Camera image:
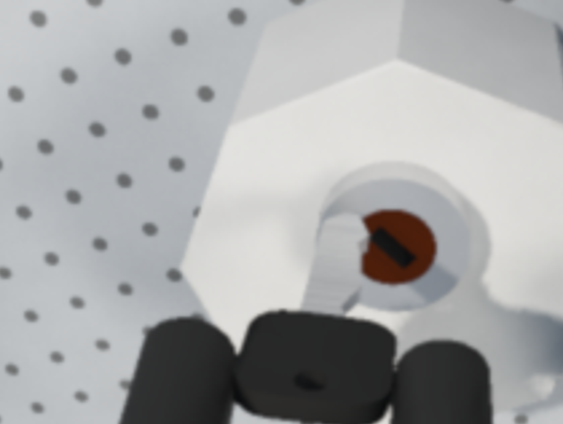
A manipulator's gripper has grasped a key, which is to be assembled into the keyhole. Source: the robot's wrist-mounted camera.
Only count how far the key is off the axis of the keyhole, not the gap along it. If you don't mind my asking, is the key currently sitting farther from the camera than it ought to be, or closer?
closer

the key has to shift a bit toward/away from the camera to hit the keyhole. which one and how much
away, 4.8 mm

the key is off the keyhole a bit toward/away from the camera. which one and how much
toward, 4.8 mm

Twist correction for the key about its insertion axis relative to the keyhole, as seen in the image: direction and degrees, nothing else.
clockwise 39°

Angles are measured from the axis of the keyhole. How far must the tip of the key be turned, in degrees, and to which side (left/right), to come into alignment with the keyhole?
2 degrees, left

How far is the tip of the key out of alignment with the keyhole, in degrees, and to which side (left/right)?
2 degrees, right

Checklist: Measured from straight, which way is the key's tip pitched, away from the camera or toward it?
The tip is pitched 3° away from the camera.

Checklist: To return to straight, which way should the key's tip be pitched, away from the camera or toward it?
The tip should be pitched 3° toward the camera.

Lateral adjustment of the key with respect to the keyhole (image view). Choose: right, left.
Right
